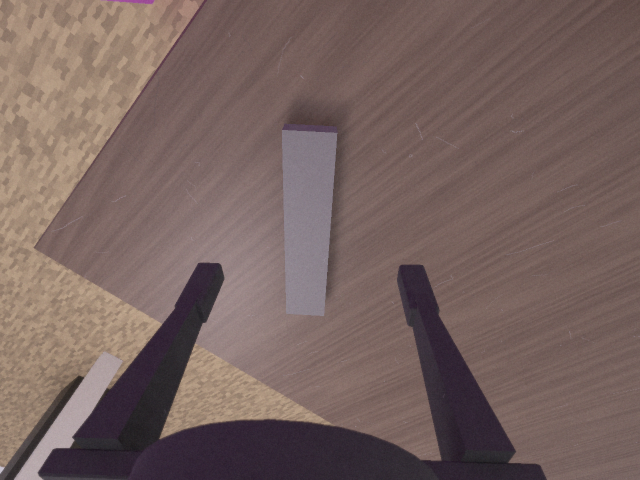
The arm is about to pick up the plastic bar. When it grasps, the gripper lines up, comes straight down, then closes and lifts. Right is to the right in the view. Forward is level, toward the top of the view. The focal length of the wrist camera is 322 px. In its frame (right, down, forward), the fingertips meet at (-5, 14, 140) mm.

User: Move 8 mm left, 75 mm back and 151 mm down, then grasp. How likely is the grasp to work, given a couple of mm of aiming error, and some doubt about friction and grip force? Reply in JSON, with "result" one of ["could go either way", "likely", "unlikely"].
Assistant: {"result": "likely"}

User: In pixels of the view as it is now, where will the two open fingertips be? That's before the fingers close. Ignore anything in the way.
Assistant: (273, 229) and (352, 230)

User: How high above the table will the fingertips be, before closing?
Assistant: 7 mm
